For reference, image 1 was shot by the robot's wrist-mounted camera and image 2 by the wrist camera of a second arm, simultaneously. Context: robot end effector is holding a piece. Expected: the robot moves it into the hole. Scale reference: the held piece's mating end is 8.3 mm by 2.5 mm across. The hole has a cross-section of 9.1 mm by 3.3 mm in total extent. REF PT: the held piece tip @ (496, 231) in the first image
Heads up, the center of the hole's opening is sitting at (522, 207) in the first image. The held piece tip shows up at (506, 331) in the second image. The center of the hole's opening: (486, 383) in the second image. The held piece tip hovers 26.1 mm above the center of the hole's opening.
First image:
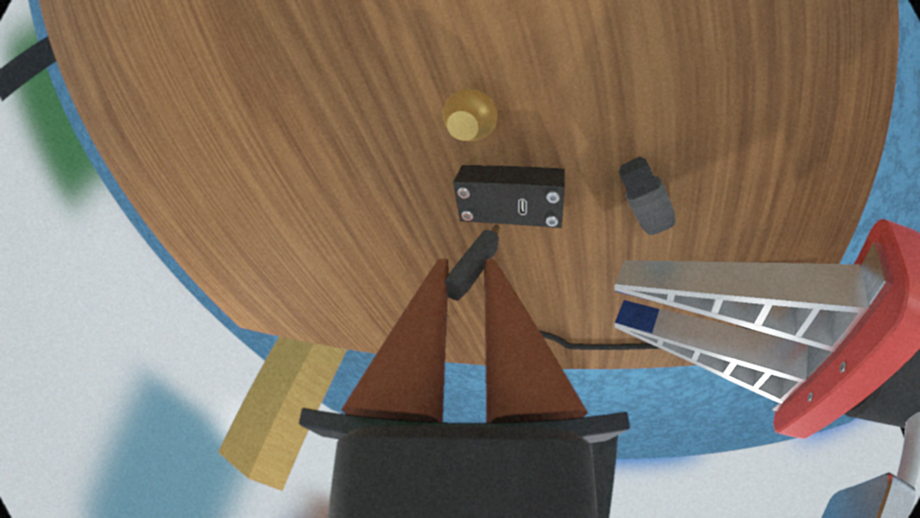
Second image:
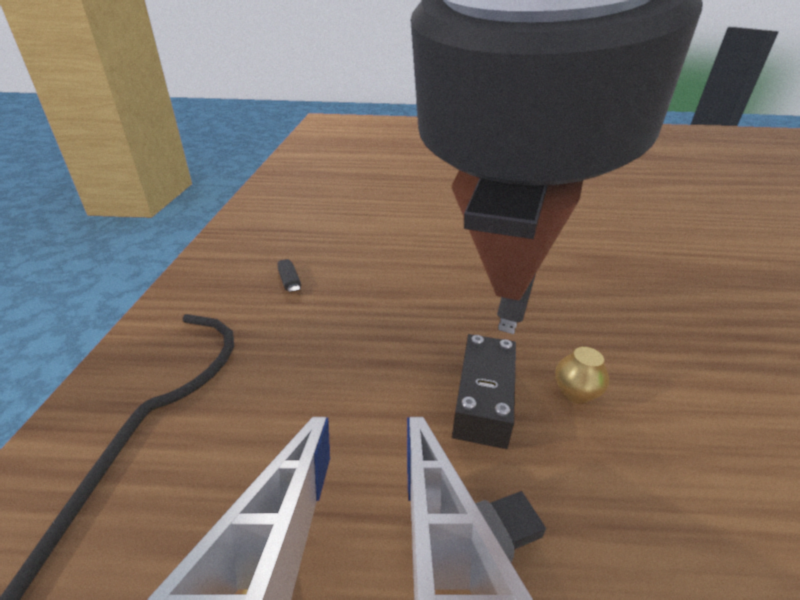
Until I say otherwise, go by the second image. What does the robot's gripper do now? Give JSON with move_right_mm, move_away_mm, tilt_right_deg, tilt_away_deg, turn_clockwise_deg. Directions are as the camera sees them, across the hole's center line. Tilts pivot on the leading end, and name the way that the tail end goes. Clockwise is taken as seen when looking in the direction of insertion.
{"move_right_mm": -4.1, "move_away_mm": -8.8, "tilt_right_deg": -3, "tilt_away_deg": -14, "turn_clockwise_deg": -8}
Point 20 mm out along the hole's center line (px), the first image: (517, 232)
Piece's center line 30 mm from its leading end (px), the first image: (464, 274)
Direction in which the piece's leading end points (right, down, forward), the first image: [0.49, -0.61, 0.62]
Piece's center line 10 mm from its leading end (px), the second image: (511, 311)
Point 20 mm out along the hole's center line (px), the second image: (492, 351)
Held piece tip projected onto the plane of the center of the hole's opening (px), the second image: (497, 372)
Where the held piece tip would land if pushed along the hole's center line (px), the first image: (505, 198)
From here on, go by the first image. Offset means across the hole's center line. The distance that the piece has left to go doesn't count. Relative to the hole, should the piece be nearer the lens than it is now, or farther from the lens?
Farther
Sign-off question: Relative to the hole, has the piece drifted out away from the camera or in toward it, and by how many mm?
In toward the camera, 2.8 mm
